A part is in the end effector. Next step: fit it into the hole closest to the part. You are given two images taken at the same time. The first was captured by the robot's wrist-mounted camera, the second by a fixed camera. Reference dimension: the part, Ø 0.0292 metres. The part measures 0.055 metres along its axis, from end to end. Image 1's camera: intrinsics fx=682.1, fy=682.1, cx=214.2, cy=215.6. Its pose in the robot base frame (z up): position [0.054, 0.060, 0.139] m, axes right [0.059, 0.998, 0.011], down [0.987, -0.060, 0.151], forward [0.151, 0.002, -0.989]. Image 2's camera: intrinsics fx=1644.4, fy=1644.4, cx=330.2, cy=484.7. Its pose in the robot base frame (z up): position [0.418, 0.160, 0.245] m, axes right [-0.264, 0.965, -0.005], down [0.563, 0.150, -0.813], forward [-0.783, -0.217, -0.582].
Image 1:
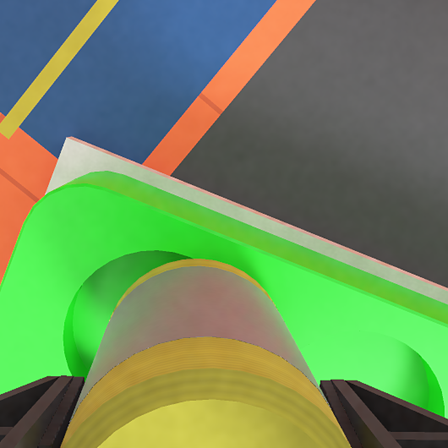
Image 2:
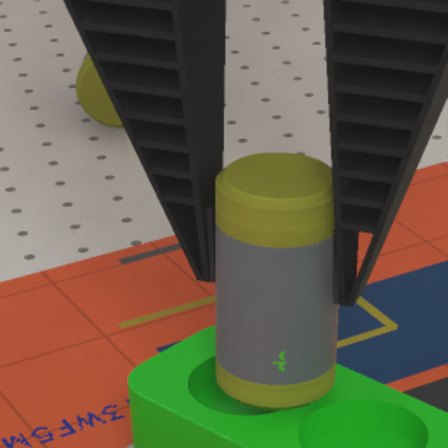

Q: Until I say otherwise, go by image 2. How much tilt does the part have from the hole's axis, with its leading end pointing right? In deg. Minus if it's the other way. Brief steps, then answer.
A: Leading end at (275, 382)
50 mm back along its center line: (279, 195)
If it were straight, that would be at (269, 196)
The difference has a component of 9.5 px right
At about 4.39 px/mm, that's 9.5 / 4.39 = 2.2 mm
Its tail end leans asin(2.2 / 50) = 3° that way, so its leading end points left
So: -3
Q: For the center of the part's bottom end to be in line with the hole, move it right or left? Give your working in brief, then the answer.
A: Leading end at (275, 382), hole at (249, 381)
Gap along the axis ≈ 1.0 mm
Pushed straight in, it lands at (275, 386)
Its miss has a component of 25.3 px right
Scale that way ≈ 4.06 px/mm
Offset = 25.3 / 4.06 = 6.2 mm
So: left
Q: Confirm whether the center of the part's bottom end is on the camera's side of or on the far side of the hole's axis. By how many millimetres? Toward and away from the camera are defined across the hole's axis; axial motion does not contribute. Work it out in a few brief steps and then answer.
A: Image 2: leading end at (275, 382), hole at (249, 381)
Image 1: leading end at (195, 343), hole at (155, 340)
Let g be the gap along the axis, d the offset away from image 2's camera, and s the offset to the right in image 2
s ≈ 6.2 mm
In image 2 it looks -0.6 mm out along the axis: 0.85 g + 0.53 d = -0.6
In image 1 it looks -1.0 mm out along the axis: 0.33 g - 0.78 d - 0.54 s = -1.0
Solving: g = 0.9 mm, d = -2.6 mm
So: 2.6 mm to the camera's side
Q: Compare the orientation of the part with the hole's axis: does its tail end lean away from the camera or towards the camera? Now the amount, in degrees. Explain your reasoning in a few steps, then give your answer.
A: If it were straight, the part would be seen about 58° from end-on
It's seen about 59° from end-on
Its tail end leans 59 - 58 = 1° away from the camera, so its leading end points towards the camera
So: 1° away
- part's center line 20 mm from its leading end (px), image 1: (198, 388)
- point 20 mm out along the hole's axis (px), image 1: (144, 388)
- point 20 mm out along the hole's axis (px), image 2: (247, 310)
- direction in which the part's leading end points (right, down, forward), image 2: [-0.04, 0.82, 0.57]
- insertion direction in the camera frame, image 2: [0.01, 0.81, 0.58]
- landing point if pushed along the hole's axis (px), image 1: (195, 341)
